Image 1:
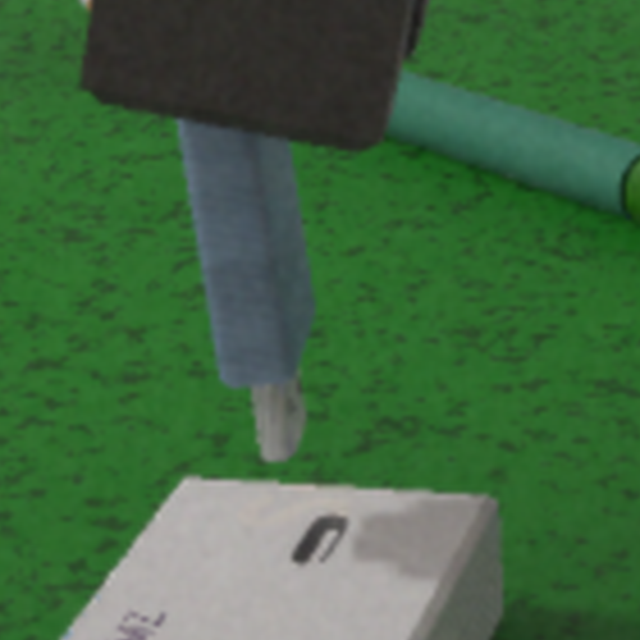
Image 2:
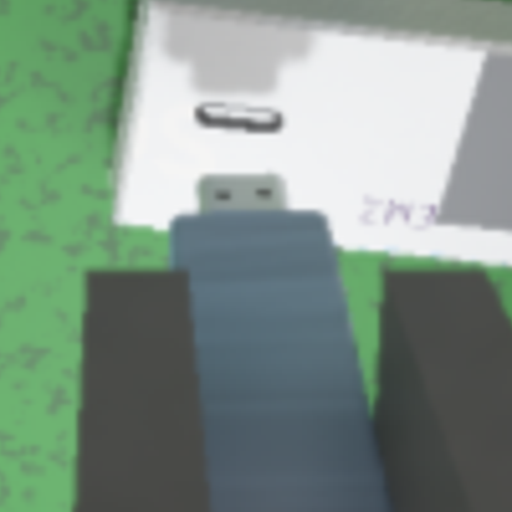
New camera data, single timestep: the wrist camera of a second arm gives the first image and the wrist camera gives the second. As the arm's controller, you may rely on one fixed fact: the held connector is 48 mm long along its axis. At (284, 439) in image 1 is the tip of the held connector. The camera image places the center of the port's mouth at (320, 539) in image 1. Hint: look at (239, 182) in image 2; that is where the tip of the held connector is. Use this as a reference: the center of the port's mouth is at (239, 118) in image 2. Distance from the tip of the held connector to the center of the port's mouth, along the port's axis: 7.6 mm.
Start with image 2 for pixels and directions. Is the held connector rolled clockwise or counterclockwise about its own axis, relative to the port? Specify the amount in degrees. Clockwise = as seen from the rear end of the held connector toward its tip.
Counterclockwise, 8.4°
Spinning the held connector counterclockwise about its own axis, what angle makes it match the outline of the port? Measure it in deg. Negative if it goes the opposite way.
-8.4
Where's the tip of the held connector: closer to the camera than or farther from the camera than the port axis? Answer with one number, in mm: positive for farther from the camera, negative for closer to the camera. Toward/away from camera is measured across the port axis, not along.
2
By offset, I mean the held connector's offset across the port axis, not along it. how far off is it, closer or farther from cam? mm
farther, 2 mm
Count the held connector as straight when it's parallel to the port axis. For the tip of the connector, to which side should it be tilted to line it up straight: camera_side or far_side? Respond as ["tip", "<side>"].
["tip", "far_side"]
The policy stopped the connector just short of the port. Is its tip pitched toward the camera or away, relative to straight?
Its tip is pitched toward the camera.
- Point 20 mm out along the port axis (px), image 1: (303, 279)
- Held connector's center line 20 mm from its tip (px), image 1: (242, 178)
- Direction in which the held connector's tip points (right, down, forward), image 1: [0.19, 0.92, 0.33]
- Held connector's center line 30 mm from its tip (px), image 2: (277, 425)
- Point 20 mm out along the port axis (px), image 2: (258, 242)
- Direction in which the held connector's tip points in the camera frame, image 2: [-0.04, -0.60, 0.80]
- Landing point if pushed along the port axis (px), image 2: (233, 138)
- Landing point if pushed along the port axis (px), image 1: (291, 536)
